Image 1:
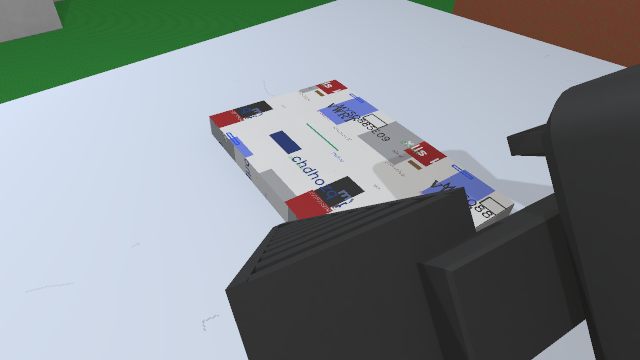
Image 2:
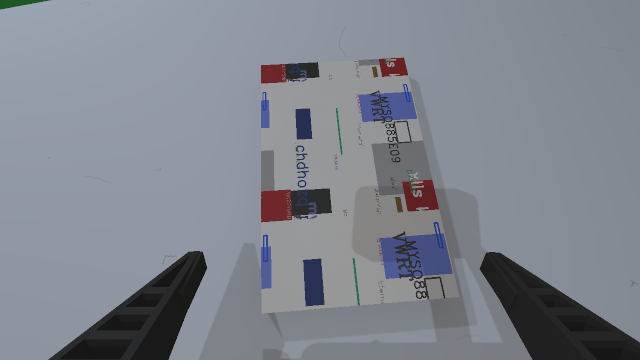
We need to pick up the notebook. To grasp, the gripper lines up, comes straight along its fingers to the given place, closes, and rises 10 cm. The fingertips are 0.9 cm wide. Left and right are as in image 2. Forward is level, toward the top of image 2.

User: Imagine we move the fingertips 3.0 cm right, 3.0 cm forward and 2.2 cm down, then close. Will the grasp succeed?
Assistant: No

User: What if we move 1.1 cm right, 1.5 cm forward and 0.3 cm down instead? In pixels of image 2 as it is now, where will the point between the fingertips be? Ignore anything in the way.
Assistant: (369, 223)

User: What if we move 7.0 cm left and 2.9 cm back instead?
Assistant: (140, 348)

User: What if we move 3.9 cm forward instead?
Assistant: (340, 165)
